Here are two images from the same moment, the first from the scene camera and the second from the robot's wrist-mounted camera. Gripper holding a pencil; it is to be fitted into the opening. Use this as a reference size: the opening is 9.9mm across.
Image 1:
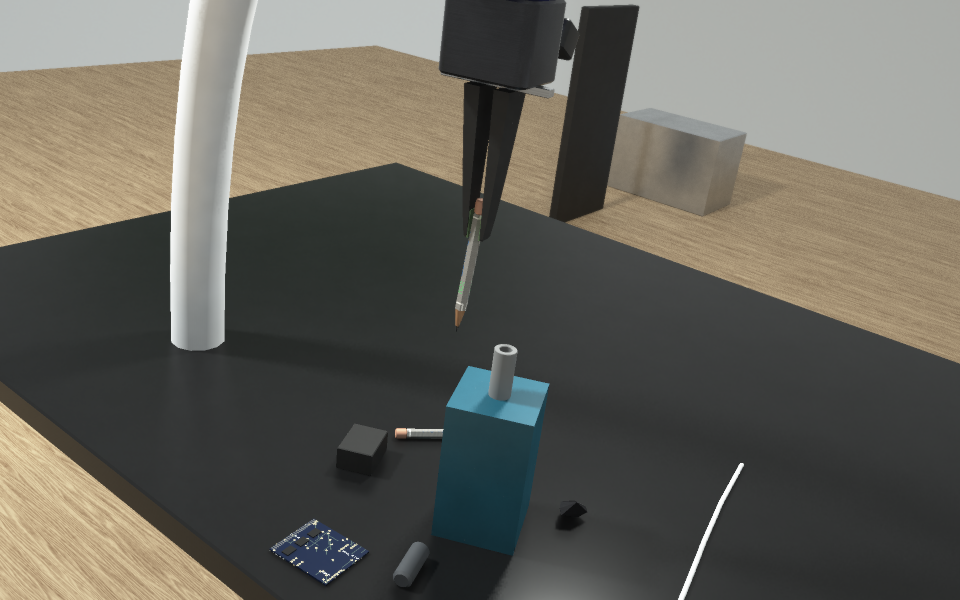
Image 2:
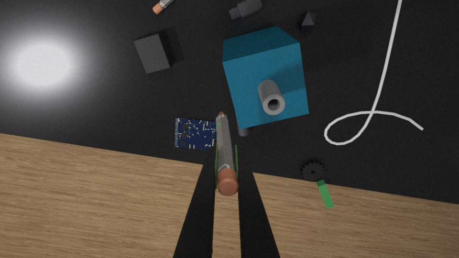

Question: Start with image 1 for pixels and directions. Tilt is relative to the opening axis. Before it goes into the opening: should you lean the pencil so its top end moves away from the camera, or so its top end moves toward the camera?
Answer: toward
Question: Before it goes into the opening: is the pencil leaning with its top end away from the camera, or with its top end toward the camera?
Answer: away
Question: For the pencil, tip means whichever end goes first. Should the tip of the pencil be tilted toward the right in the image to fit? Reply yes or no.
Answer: yes
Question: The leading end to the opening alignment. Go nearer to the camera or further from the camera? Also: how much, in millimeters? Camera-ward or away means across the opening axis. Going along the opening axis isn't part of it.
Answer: 14.1 mm nearer
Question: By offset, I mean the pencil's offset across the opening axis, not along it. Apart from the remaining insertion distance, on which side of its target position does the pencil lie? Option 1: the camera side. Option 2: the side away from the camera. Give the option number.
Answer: 2
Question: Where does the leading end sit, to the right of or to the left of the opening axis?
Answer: left
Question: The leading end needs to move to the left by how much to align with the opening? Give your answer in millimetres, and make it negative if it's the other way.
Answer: -40.4
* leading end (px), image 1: (456, 331)
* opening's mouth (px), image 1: (506, 349)
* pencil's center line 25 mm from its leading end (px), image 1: (462, 302)
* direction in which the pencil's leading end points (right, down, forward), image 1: [-0.19, 0.91, 0.37]
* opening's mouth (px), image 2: (274, 105)
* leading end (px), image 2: (221, 111)
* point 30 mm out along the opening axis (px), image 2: (280, 120)
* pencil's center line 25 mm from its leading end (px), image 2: (222, 122)
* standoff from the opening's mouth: 2.9 mm
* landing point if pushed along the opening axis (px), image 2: (221, 109)
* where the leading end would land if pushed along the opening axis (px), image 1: (455, 334)
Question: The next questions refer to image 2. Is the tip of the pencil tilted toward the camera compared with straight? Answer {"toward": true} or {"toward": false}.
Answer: {"toward": false}
